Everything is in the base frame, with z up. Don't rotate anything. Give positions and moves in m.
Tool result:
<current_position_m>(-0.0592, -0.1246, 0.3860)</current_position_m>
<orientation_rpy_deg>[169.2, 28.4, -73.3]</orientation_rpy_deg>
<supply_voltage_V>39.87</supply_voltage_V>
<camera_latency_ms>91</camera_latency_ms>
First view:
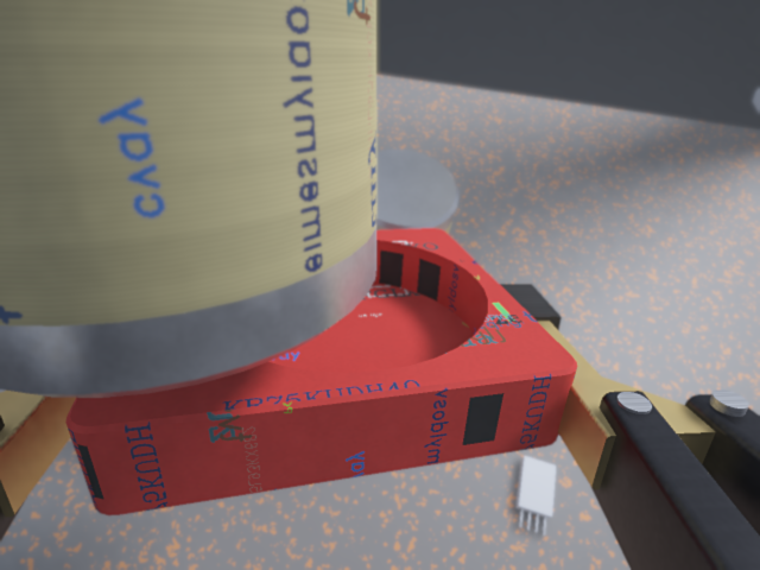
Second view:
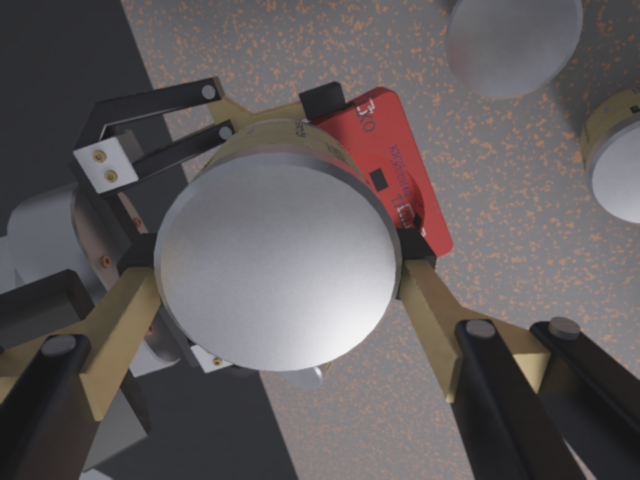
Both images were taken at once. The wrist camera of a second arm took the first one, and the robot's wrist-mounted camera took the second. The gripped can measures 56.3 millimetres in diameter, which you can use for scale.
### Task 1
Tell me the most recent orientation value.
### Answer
[169.2, 28.4, -73.3]
